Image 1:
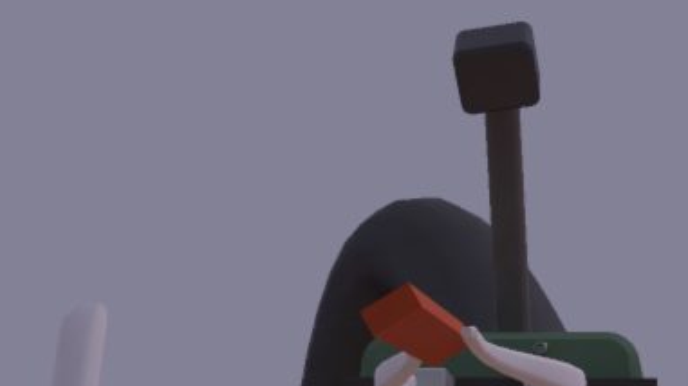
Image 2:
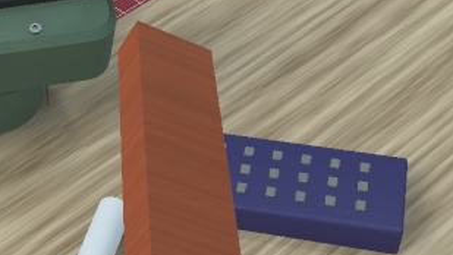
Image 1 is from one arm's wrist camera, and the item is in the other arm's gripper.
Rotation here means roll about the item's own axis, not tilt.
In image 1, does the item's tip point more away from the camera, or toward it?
toward
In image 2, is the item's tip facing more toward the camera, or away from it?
away
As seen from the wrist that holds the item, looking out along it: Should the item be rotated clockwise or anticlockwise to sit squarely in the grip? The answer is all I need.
anticlockwise
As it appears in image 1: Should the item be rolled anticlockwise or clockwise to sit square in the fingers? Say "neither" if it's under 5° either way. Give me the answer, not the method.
clockwise
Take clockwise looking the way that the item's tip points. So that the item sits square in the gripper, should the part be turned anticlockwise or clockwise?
anticlockwise
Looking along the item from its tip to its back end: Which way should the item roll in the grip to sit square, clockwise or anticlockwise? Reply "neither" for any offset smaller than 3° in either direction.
clockwise
